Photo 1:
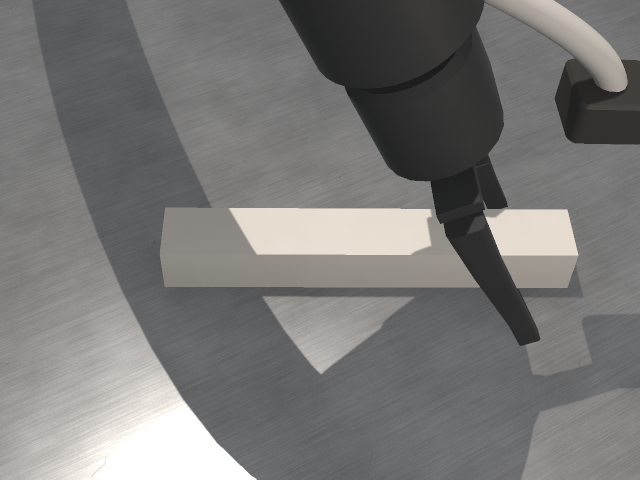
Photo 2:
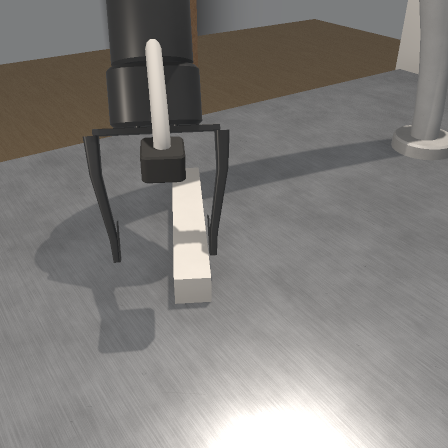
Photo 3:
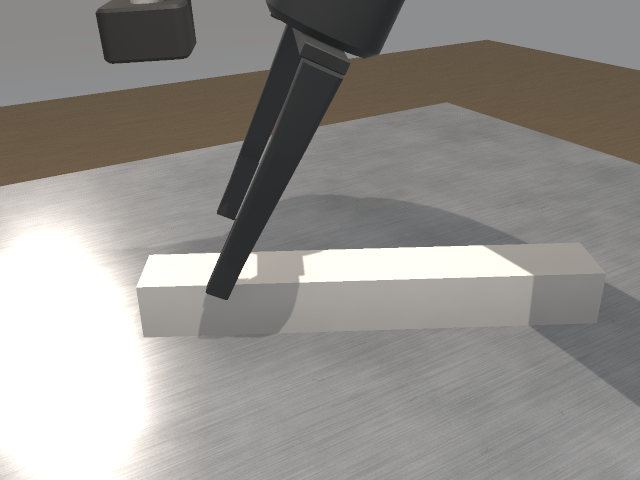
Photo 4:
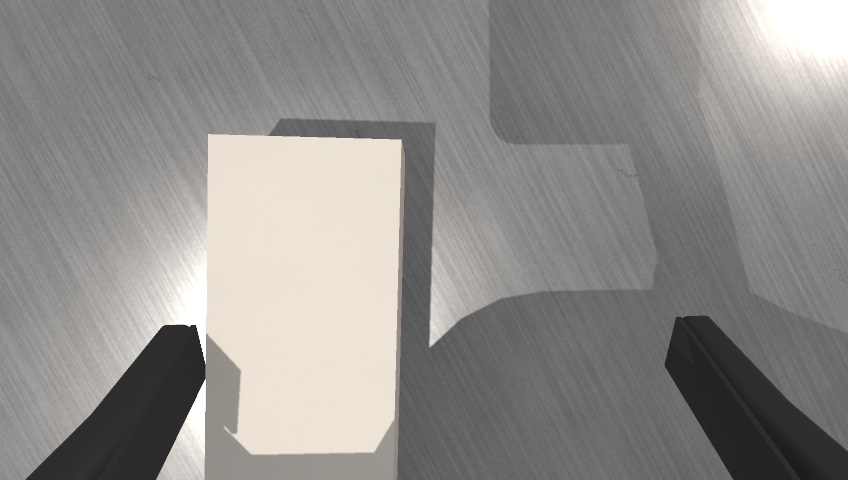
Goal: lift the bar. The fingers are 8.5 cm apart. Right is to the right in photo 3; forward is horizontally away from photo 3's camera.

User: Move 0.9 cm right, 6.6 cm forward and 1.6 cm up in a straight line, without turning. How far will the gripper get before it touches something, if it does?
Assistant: About 0.1 cm
